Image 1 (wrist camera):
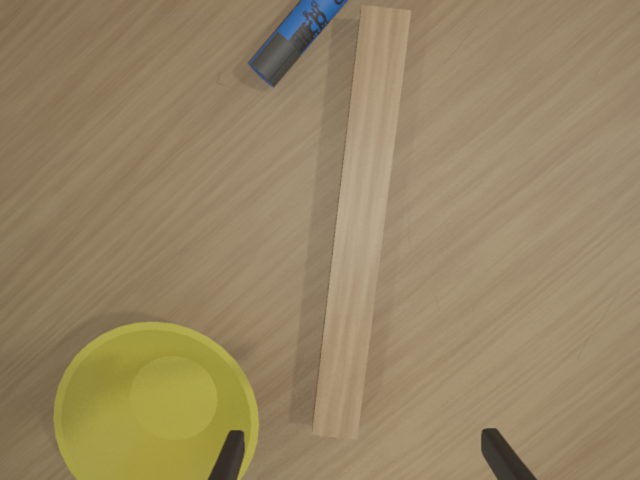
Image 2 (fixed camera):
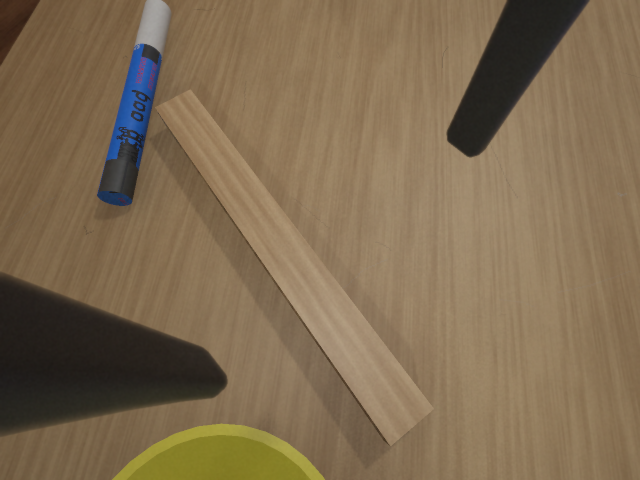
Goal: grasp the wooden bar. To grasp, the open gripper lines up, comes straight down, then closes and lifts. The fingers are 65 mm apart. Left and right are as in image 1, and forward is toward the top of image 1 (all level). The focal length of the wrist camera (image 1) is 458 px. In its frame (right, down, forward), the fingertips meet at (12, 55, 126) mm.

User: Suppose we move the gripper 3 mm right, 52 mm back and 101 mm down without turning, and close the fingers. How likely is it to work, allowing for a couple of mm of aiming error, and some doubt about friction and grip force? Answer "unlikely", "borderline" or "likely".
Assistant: borderline

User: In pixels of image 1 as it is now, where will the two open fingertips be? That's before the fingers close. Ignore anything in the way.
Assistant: (287, 433) and (416, 432)

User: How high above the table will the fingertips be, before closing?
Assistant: 5 mm
